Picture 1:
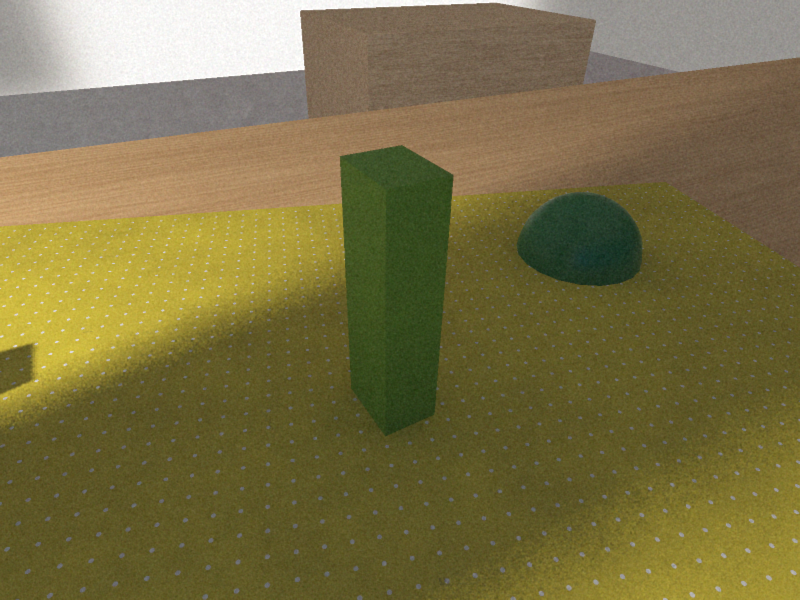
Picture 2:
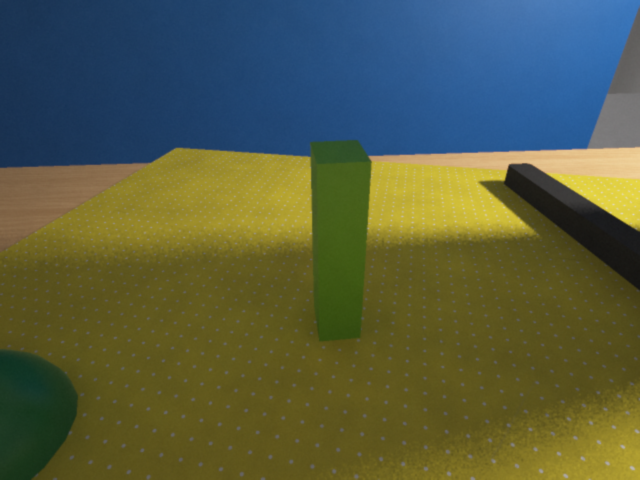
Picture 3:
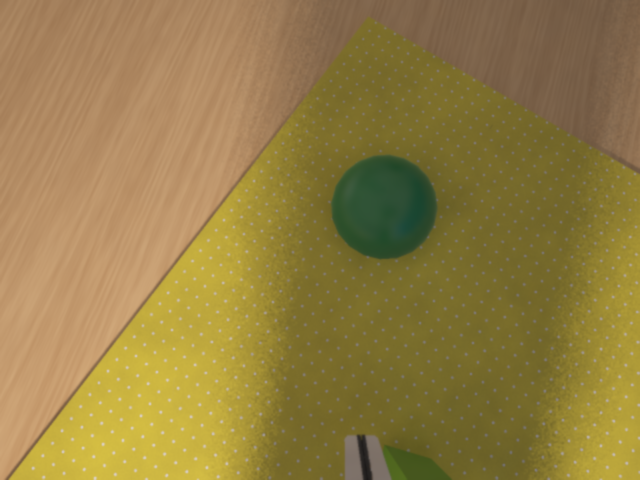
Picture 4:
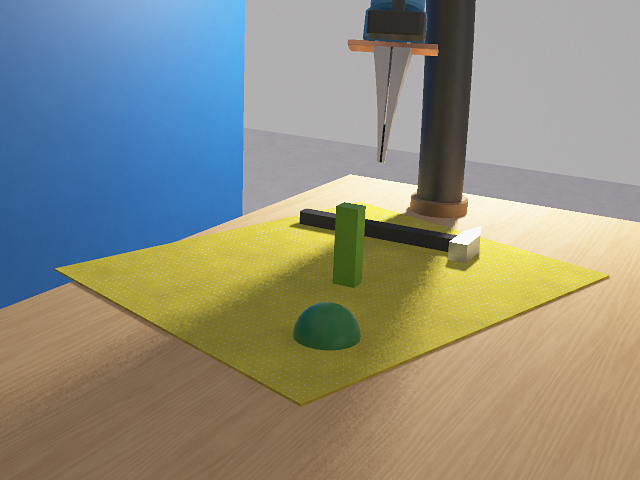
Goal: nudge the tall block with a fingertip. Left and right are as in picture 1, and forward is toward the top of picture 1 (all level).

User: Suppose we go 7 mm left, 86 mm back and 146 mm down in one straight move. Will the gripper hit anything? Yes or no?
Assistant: Yes
